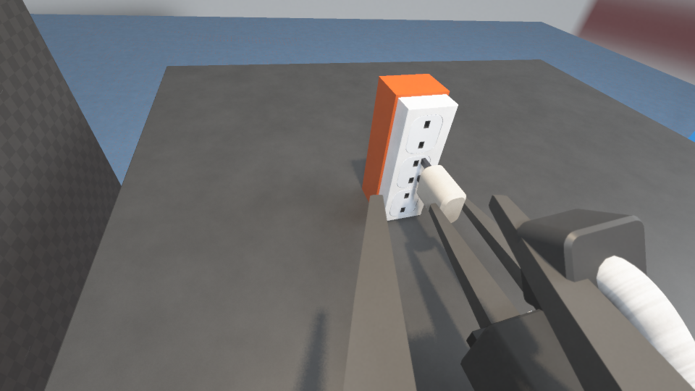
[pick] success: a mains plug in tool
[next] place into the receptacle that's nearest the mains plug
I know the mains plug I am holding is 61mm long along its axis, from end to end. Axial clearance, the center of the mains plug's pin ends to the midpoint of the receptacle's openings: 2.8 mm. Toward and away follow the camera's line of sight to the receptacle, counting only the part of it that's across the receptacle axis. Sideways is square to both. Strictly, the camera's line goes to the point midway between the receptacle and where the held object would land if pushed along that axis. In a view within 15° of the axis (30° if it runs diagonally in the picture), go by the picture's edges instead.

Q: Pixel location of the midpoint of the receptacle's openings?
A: (413,172)
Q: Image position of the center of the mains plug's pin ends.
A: (420,168)
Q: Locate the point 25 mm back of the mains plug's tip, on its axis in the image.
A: (432,184)
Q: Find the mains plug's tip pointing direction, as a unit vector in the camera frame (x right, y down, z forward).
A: [-0.29, -0.67, 0.69]
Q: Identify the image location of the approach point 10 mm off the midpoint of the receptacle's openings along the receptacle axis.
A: (417,178)
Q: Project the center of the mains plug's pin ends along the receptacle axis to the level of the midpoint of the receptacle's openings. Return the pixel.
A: (419,167)
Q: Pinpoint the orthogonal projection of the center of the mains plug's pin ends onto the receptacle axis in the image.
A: (414,173)
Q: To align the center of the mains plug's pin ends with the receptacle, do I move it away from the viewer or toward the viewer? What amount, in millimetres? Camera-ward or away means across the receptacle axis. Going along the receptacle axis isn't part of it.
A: away, 1 mm
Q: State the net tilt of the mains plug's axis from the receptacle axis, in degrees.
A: 0.3°
